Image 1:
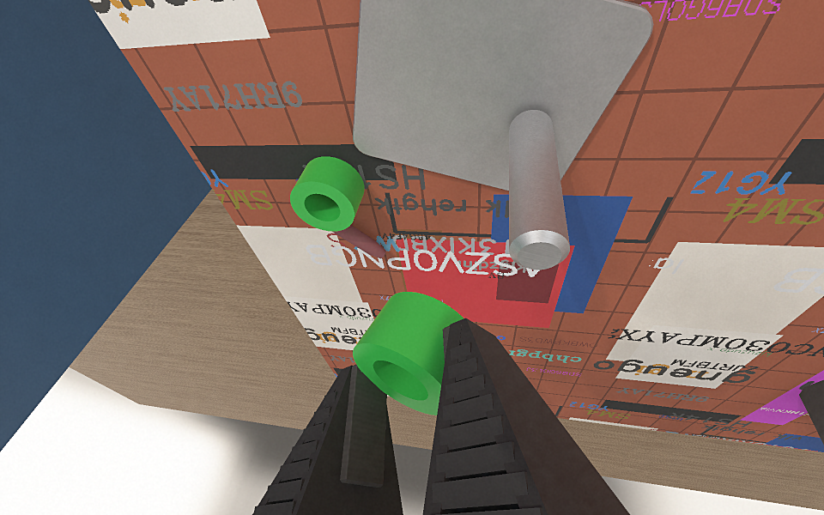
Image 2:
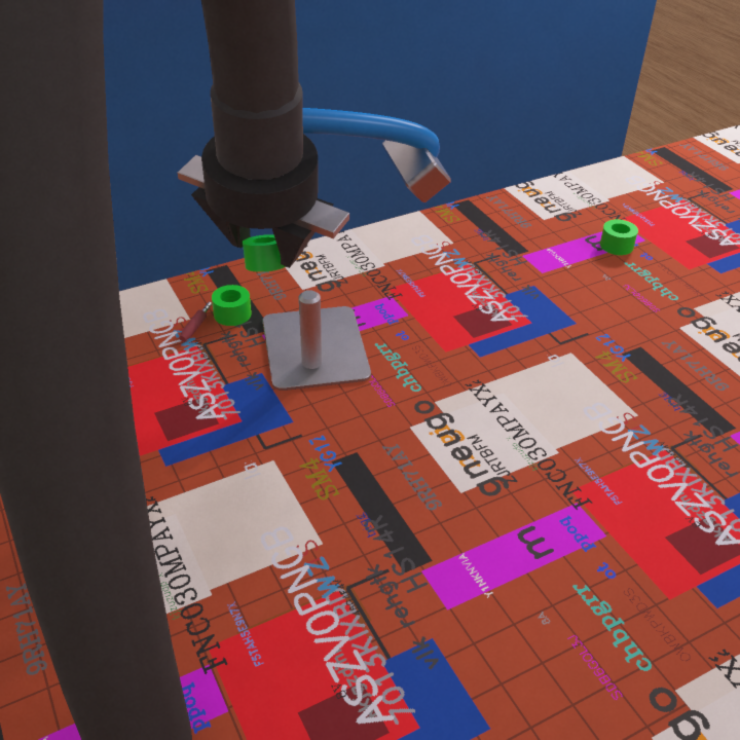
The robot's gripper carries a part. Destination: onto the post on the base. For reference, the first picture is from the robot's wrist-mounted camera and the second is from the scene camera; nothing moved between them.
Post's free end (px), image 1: (539, 256)
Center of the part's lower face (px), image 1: (431, 327)
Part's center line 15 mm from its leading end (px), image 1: (404, 372)
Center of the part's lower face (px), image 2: (266, 266)
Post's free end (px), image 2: (309, 294)
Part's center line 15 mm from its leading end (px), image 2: (264, 243)
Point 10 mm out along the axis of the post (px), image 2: (308, 282)
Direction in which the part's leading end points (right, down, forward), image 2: [0.06, 0.92, 0.38]
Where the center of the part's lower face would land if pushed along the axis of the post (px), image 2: (267, 280)
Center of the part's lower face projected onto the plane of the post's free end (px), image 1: (436, 292)
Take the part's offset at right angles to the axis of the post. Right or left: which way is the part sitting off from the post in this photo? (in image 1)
left
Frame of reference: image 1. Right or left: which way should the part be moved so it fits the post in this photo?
right
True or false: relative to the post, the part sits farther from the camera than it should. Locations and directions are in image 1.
True
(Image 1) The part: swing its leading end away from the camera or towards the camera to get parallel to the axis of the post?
Towards
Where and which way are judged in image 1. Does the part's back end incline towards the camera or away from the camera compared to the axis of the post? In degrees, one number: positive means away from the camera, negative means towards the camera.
-5
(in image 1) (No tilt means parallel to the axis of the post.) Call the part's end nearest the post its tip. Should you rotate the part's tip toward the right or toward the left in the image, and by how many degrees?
Toward the left, 18°
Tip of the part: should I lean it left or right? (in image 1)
Left.
